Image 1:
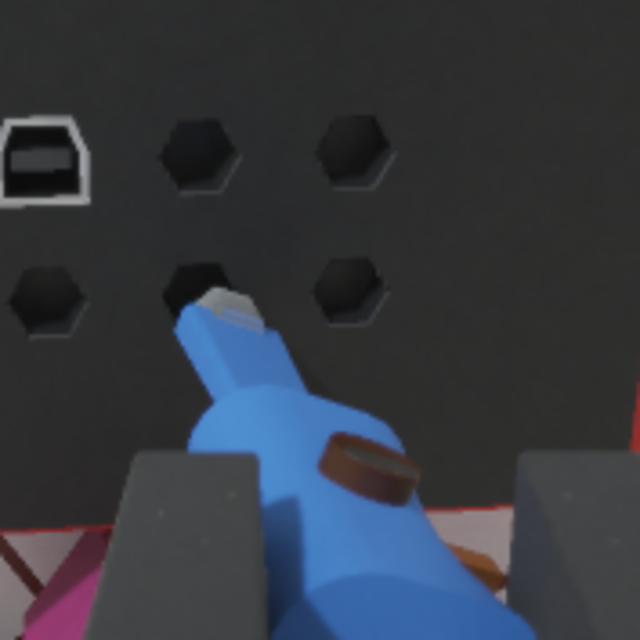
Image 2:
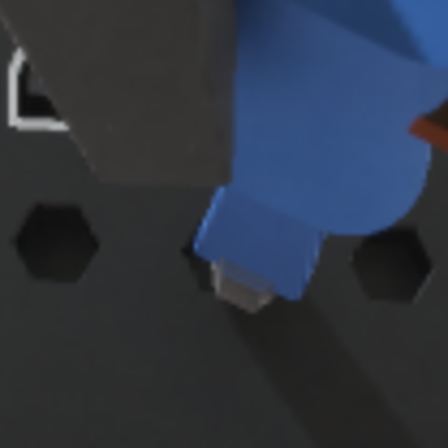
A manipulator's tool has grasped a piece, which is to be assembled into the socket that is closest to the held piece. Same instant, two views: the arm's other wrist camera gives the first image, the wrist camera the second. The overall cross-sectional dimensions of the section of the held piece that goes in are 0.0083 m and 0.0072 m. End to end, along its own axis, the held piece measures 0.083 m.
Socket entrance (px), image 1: [200, 298]
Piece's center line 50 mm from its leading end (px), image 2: [313, 113]
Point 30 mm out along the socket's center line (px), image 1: [233, 393]
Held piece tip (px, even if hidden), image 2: [246, 275]

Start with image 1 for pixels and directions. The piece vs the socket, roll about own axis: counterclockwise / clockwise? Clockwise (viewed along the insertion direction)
Clockwise

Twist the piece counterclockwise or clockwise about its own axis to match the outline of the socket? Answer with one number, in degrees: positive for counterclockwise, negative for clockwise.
22

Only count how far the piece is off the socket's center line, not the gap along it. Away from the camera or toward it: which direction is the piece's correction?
Toward the camera.
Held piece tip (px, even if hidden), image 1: [218, 316]
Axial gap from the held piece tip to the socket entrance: 0.3 mm
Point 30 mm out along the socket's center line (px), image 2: [245, 171]

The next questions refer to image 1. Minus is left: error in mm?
1.2 mm

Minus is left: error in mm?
1.2 mm
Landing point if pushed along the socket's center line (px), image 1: [218, 316]
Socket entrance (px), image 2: [226, 253]
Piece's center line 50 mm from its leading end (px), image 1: [307, 486]

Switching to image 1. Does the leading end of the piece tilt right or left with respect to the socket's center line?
Left
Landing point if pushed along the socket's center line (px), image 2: [246, 276]

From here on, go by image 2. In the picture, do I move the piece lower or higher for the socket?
Move it higher in the picture.

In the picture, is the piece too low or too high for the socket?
It's too low in the picture.
